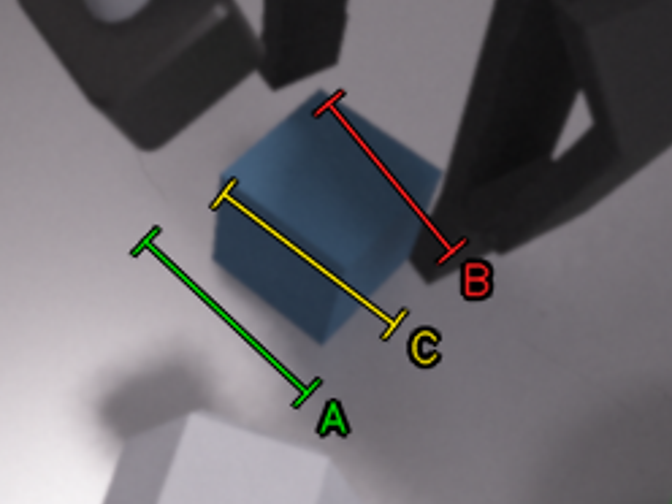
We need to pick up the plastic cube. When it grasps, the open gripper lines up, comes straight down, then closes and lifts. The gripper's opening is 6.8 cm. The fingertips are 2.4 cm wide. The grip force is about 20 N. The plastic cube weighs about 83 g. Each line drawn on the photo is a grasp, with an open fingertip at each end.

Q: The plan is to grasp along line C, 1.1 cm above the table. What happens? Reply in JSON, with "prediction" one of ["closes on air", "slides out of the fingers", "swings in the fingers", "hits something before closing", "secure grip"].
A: {"prediction": "secure grip"}
